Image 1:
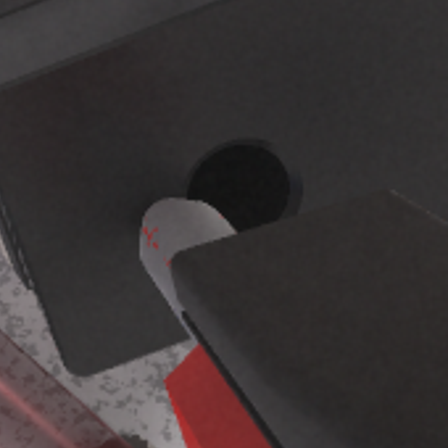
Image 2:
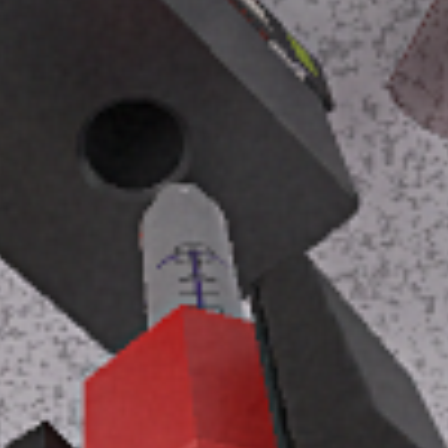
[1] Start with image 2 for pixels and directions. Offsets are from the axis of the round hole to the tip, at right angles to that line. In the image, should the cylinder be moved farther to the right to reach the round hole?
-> No
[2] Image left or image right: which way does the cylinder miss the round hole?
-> Image right
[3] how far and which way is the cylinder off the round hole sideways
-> 5.5 mm right
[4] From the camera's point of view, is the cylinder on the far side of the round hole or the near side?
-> The far side
